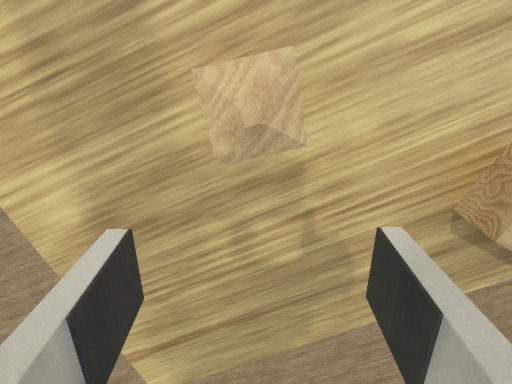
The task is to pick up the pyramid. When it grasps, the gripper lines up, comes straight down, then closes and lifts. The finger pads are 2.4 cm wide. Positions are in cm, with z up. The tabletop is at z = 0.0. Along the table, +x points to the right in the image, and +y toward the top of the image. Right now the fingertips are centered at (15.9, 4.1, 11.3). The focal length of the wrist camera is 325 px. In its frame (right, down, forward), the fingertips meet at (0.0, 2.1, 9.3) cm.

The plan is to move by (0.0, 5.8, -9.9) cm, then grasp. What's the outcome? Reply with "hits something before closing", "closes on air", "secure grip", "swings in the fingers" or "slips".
closes on air

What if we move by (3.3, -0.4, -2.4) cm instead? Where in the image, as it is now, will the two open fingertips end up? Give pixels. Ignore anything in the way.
(255, 233) and (438, 231)

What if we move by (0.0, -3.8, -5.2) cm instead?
(185, 264) and (323, 263)
